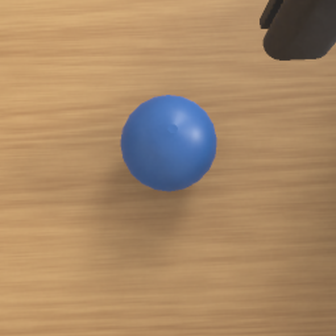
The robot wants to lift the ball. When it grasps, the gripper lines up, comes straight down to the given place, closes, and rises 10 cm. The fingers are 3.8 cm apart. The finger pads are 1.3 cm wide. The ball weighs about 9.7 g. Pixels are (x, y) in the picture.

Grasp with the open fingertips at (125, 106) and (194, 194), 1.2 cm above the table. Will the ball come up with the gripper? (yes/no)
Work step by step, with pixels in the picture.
Way in: clear.
The fingers overlap it by 2.0 cm from their tips.
Width at the pads: 3.0 cm
Once gripped, the pads press on it head-on.
Weight: about 9.7 g
Center of mass: (168, 143), 0.3 cm horizontally from the middle of where it's gripped
The pads can hold that.
Answer: yes
